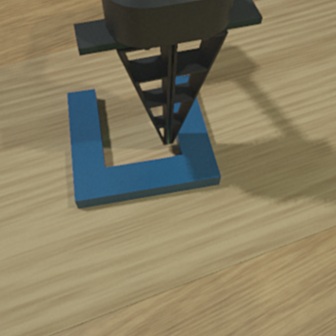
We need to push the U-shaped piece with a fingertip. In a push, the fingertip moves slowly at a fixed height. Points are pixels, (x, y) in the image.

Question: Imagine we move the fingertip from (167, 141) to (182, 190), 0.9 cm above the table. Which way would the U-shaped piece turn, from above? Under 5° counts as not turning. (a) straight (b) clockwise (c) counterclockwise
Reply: b
